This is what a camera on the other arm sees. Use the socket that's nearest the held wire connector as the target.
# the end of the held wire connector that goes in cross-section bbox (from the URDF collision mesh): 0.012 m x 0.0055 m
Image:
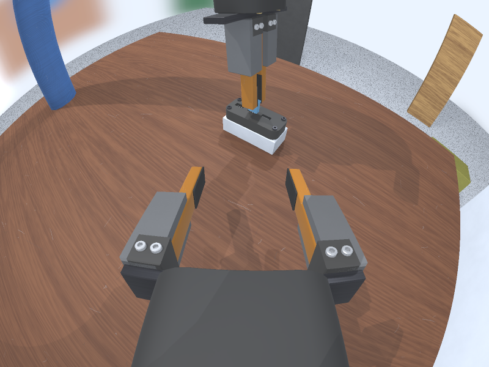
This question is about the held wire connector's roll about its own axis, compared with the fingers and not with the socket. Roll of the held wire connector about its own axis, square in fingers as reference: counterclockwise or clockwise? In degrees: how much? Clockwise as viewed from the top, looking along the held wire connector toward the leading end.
Hard to tell from this view: probably between 15 degrees clockwise and 26 degrees counterclockwise. I'd look again from closer, or from another side.

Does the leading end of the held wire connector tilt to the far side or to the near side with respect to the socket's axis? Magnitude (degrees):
Unclear from this view: probably between 3 degrees to the near side and 27 degrees to the far side. I'd look again from closer, or from another side.

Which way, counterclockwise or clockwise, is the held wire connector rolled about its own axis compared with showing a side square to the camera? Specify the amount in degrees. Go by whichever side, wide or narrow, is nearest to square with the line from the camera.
Unclear from this view: somewhere between 59 degrees clockwise and 18 degrees clockwise. I'd look again from closer, or from another side.

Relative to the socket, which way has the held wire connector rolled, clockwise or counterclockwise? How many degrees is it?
Unclear from this view: somewhere between 32 degrees clockwise and 9 degrees counterclockwise. I'd look again from closer, or from another side.

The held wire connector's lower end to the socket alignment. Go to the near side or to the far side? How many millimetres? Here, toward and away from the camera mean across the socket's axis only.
far side, 2.9 mm

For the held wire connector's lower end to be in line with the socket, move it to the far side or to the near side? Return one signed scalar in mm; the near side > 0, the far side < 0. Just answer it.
-2.9
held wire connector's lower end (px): [253, 110]
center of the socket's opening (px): [252, 111]
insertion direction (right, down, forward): [-0.04, 0.56, 0.83]
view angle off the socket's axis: 53 degrees
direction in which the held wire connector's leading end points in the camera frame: [-0.04, 0.51, 0.86]
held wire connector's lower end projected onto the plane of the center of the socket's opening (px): [253, 112]
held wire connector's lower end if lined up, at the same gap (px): [252, 109]
